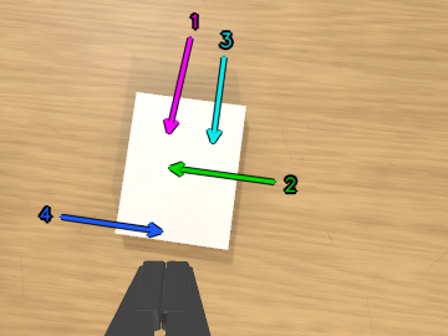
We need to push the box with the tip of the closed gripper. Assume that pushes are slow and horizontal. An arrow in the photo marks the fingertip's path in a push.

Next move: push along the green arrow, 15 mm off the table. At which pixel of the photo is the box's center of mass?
[181, 170]

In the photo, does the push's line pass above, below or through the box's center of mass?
Through it

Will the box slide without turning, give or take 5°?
Yes
